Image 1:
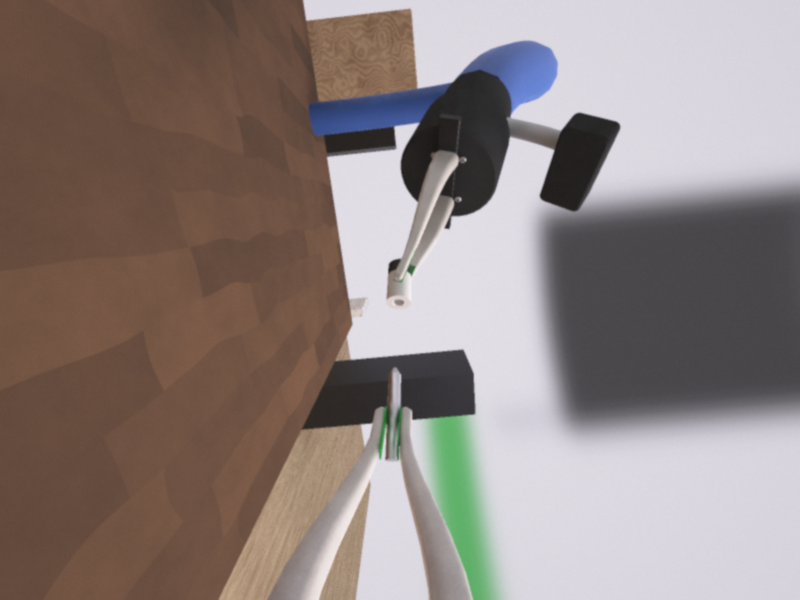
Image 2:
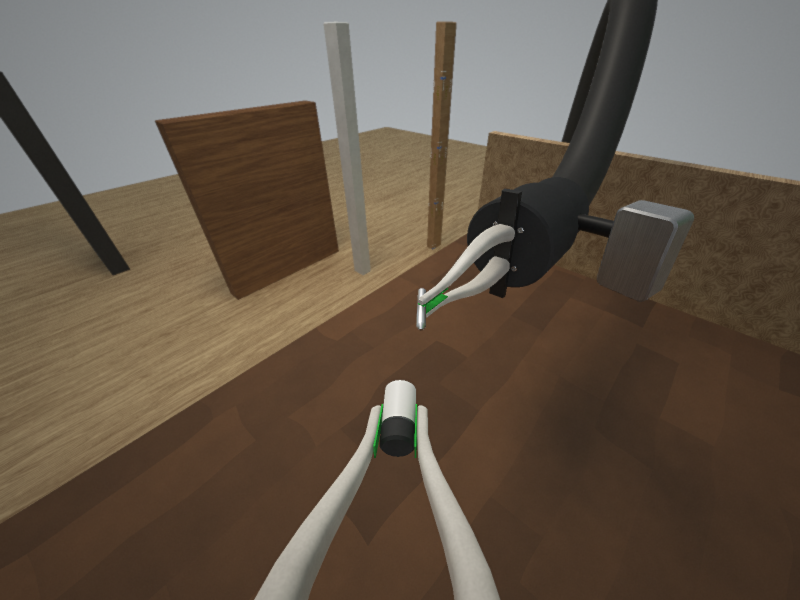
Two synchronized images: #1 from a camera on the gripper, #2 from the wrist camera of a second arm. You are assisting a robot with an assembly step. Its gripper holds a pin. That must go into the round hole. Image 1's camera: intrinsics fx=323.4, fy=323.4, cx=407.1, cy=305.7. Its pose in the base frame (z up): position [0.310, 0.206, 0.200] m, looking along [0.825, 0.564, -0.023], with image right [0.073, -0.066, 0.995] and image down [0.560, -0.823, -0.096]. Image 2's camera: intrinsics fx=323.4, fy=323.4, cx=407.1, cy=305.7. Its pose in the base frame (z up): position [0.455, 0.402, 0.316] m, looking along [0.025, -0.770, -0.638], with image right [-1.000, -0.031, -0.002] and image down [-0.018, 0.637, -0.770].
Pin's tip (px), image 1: [394, 368]
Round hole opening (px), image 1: [398, 302]
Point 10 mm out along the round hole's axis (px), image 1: [398, 317]
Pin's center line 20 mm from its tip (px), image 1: [393, 410]
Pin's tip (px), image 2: [420, 329]
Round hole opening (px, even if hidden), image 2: [400, 390]
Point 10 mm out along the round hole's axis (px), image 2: [401, 374]
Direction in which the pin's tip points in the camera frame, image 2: [-0.05, 0.58, -0.81]
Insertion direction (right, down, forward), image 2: [-0.03, 0.58, -0.82]
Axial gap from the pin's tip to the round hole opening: 44.1 mm
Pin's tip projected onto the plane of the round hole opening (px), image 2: [421, 390]
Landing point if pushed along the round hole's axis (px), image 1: [397, 293]

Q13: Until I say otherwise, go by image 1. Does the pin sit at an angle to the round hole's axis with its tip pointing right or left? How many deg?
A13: 0.3° left

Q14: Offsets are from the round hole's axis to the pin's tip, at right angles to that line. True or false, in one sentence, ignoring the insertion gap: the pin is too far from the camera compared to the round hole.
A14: False, it is not too far from the camera.

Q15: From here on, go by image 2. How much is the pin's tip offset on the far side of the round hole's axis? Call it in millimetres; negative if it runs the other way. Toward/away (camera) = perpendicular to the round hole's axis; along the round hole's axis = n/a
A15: -0.5
